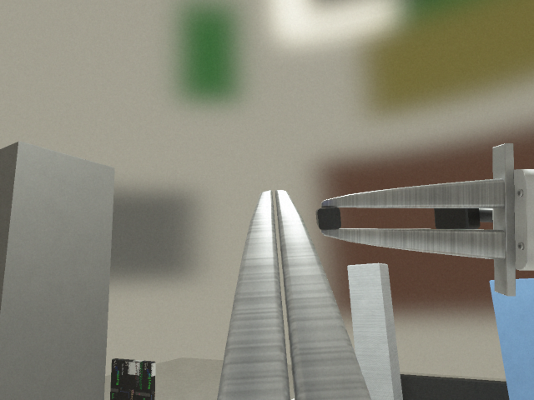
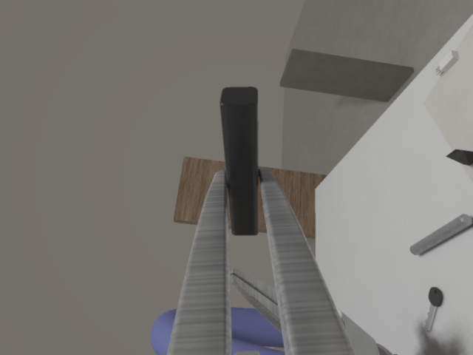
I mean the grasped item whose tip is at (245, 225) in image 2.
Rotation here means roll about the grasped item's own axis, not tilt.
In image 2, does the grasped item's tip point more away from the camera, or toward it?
away
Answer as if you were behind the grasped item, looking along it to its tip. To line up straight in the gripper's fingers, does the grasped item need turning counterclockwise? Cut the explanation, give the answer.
yes
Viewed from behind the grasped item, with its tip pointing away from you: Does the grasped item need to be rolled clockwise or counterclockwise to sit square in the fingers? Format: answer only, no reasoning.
counterclockwise
